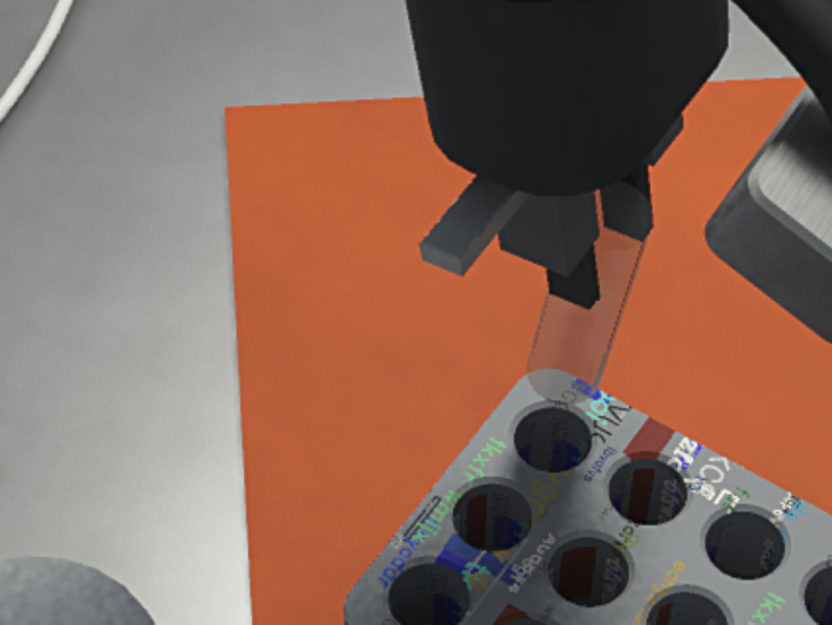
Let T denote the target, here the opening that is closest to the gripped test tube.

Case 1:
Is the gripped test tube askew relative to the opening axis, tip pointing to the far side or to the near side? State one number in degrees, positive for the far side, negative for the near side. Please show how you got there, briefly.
If it were straight, the gripped test tube would be seen about 36° from end-on
It's seen about 32° from end-on
Its back end leans 36 - 32 = 4° to the near side, so its tip points to the far side
Final answer: +4
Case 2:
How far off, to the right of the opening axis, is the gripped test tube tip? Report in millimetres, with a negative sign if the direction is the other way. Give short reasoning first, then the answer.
Tip at [563, 373], opening at [553, 436]
Gap along the axis ≈ 27.4 mm
Pushed straight in, it lands at [557, 433]
Its miss has a component of 4.4 px right
Scale that way ≈ 3.75 px/mm
Offset = 4.4 / 3.75 = 1.2 mm
Final answer: +1.2
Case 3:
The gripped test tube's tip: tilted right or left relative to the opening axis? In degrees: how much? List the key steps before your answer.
Tip at [563, 373]
50 mm back along its center line: [595, 268]
If it were straight, that would be at [574, 251]
The difference has a component of 22.5 px right
At about 4.18 px/mm, that's 22.5 / 4.18 = 5.4 mm
Its back end leans asin(5.4 / 50) = 6° that way, so its tip points left
Final answer: left, 6°
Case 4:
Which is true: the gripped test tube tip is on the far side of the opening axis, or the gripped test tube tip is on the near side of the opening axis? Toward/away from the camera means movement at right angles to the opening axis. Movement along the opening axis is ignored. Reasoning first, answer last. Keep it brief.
Tip at [563, 373], opening at [553, 436]
Gap along the axis ≈ 27.4 mm
Pushed straight in, it lands at [557, 433]
Its miss has a component of 3.5 px to the far side
Scale that way ≈ 3.1 px/mm
Offset = 3.5 / 3.1 = 1.1 mm
Final answer: far side
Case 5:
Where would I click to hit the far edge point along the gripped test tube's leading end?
[566, 344]
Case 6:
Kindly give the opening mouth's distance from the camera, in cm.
64.0 cm
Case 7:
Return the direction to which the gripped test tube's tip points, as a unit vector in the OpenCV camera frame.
[-0.15, 0.46, 0.88]
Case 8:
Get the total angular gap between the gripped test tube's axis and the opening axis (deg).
8°
